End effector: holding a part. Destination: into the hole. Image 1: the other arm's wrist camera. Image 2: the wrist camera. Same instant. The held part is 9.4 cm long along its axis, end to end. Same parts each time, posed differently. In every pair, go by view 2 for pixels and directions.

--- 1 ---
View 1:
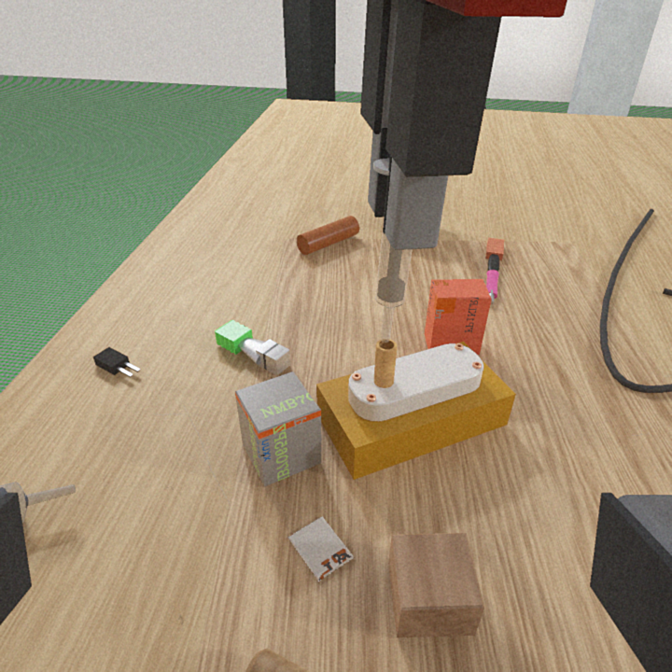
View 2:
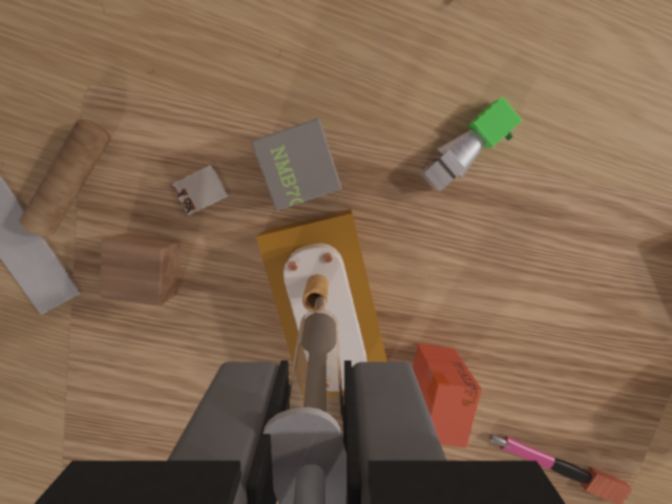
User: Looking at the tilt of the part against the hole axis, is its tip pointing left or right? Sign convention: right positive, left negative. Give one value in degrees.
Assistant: -1.4

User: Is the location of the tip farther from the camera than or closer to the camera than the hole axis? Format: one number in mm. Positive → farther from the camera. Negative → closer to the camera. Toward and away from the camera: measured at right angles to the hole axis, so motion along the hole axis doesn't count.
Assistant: -0.6

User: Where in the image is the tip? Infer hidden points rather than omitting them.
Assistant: (320, 301)

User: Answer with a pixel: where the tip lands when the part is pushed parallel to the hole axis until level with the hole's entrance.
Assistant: (320, 300)

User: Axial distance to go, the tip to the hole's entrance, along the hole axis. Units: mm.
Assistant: 1.0 mm

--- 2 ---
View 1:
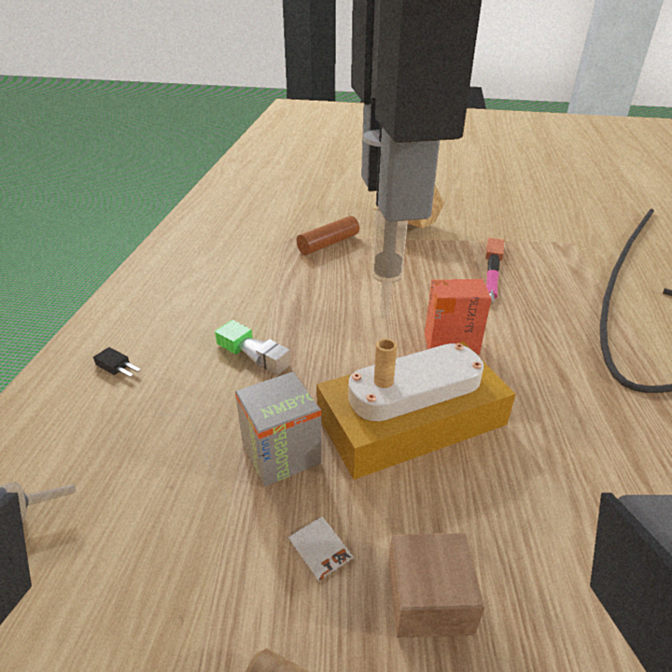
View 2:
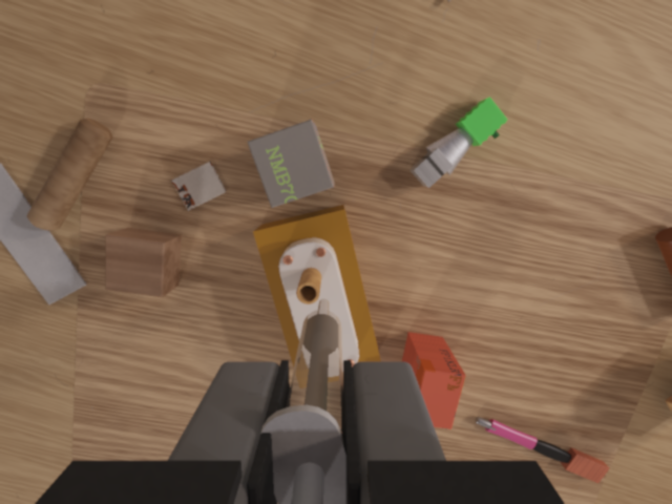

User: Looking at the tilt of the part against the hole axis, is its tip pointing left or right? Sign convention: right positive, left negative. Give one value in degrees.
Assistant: 0.0

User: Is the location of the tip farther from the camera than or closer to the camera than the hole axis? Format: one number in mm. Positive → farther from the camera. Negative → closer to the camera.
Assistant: -1.0

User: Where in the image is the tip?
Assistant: (324, 303)

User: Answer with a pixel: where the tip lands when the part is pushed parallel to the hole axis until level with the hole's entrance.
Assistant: (324, 293)

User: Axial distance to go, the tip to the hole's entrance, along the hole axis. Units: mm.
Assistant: 10.6 mm

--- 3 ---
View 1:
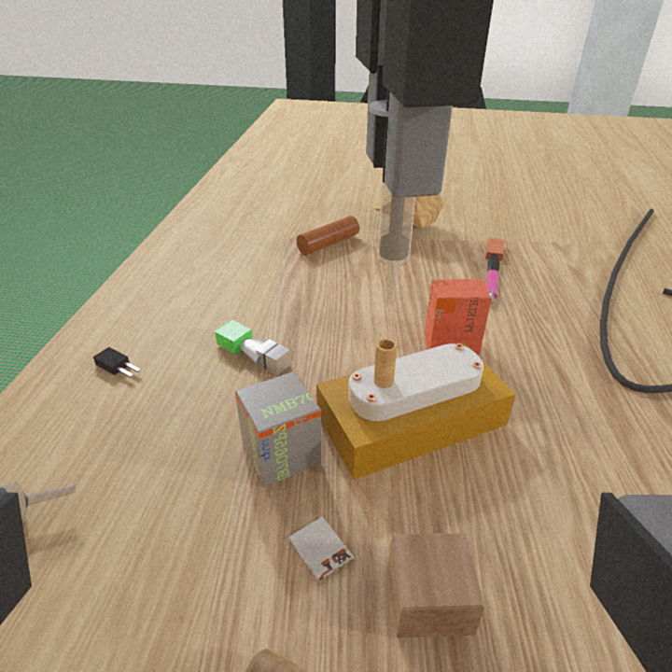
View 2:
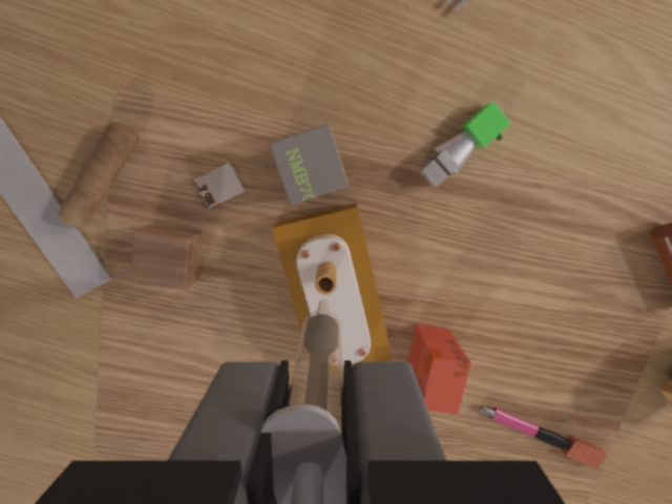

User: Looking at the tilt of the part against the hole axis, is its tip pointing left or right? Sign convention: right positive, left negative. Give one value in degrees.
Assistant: 0.0

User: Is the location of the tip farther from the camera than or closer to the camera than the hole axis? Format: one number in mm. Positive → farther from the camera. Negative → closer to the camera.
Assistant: 0.0

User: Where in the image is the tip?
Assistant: (324, 303)

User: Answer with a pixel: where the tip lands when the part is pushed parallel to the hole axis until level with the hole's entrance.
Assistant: (325, 284)

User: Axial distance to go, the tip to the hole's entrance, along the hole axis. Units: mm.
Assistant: 22.3 mm

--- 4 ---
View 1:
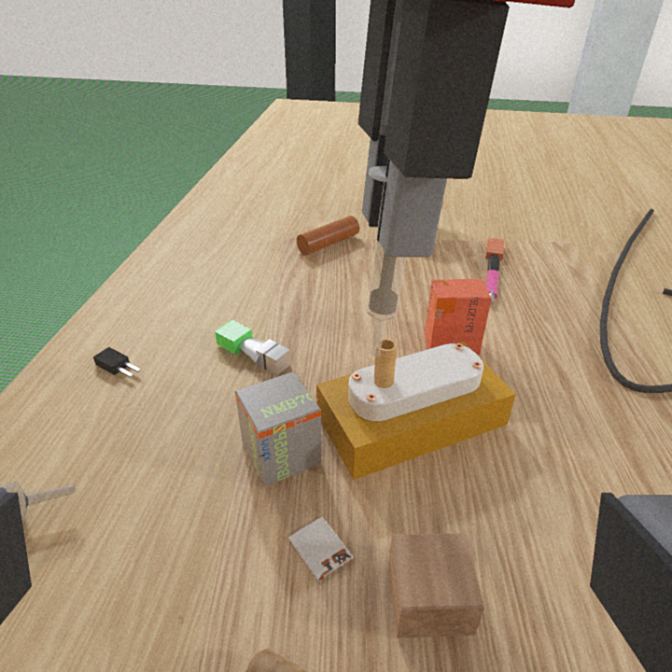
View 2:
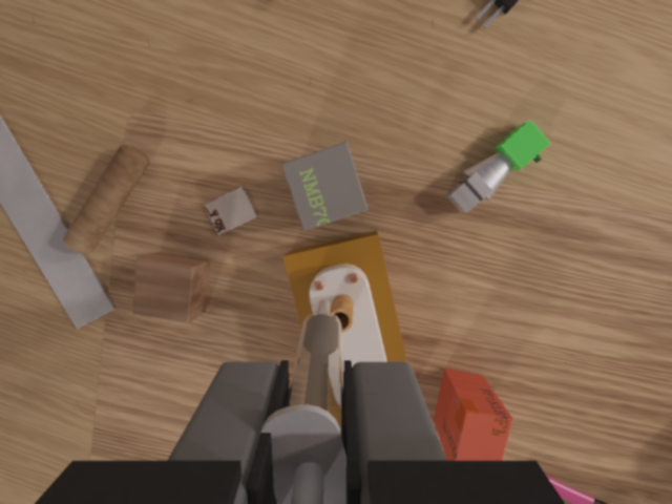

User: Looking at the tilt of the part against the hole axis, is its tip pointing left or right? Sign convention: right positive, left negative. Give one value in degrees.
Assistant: -4.8

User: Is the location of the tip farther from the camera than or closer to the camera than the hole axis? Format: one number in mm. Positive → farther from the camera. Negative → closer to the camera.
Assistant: -5.0

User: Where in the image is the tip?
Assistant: (324, 303)

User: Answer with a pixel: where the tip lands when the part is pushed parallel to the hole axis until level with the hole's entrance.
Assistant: (324, 303)

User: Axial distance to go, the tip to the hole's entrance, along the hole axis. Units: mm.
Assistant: 0.4 mm

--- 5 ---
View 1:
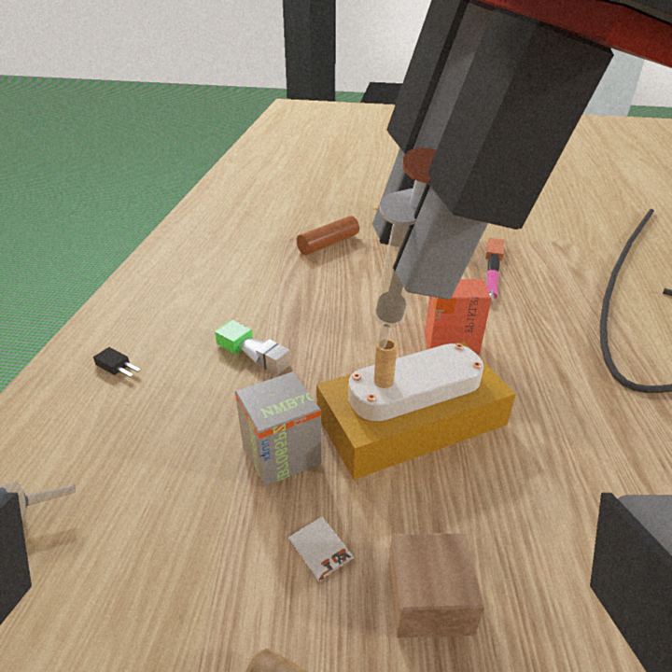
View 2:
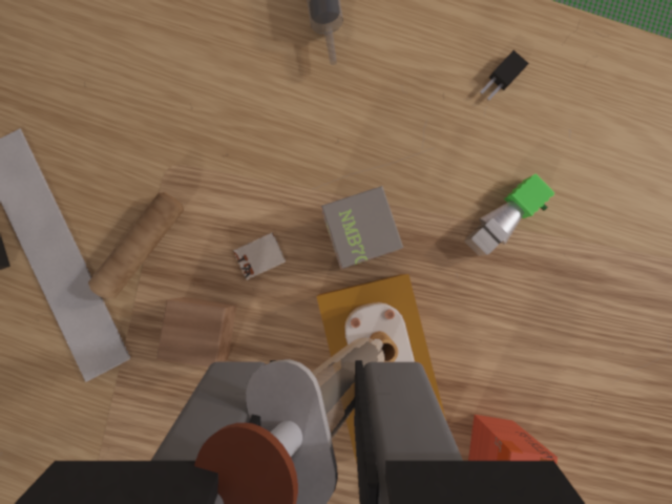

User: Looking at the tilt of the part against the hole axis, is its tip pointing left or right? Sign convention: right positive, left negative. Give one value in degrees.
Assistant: 17.2

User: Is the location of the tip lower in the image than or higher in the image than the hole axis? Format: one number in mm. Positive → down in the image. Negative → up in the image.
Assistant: -3.5

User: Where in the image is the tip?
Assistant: (377, 344)

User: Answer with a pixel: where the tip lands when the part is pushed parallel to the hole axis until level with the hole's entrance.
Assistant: (376, 342)

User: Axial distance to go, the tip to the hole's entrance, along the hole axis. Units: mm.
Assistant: 3.1 mm
